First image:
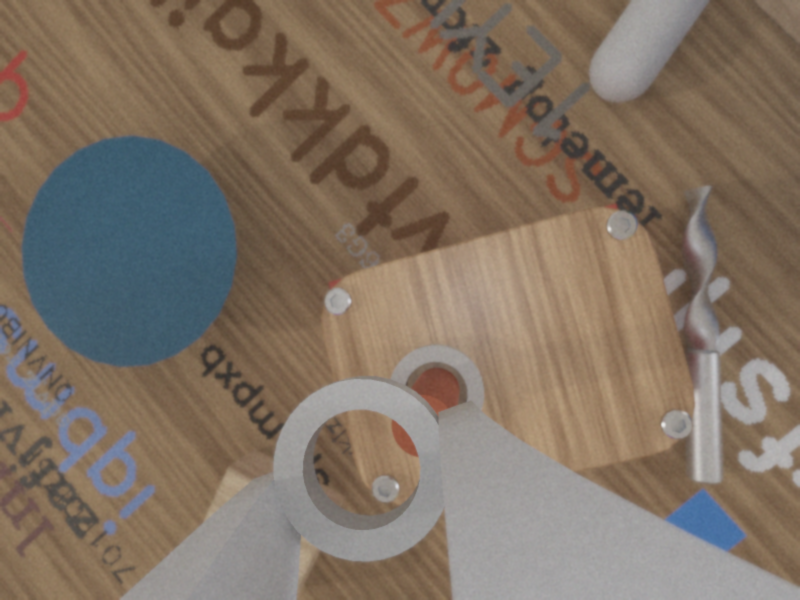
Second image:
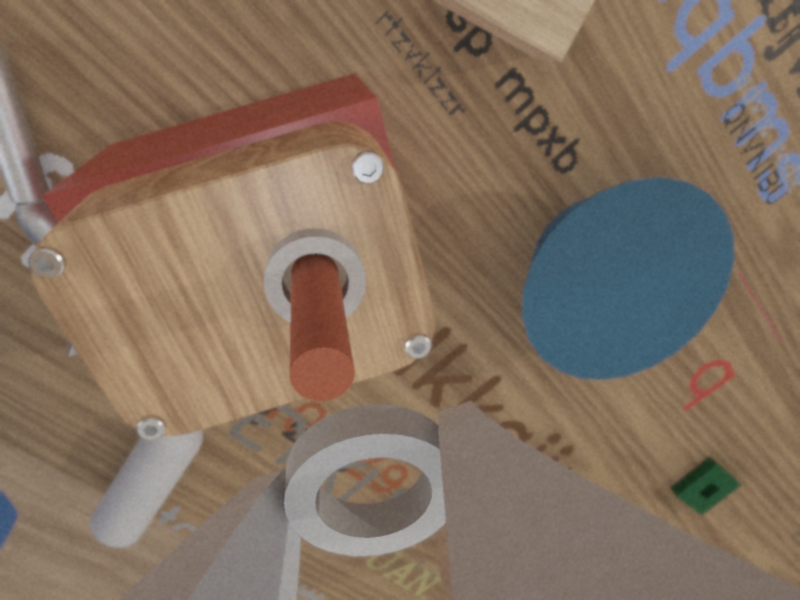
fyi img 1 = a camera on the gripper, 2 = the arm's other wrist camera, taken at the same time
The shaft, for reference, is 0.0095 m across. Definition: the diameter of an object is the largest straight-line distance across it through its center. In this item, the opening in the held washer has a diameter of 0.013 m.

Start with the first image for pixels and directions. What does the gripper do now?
Tilt the held washer's tail end 2 deg left and 3 deg down in the image, pivoting on its leading end. Move the held washer 4.8 mm right. Then slide it straight on.
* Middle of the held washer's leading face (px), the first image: (367, 459)
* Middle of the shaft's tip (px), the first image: (422, 426)
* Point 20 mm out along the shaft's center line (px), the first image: (407, 464)
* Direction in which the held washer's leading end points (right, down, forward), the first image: [0.09, 0.05, 0.99]
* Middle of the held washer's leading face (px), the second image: (370, 466)
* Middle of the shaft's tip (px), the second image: (322, 375)
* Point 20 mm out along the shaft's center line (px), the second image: (330, 475)
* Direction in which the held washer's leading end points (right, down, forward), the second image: [-0.13, -0.51, 0.85]
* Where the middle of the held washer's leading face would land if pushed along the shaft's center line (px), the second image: (355, 373)
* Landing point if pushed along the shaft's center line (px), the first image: (391, 424)
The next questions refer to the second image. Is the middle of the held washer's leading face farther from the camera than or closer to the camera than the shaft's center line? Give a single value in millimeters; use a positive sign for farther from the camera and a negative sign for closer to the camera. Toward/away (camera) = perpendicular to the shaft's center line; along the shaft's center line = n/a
0.5
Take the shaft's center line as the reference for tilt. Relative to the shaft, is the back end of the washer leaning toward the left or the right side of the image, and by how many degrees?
Toward the left side, 2 degrees
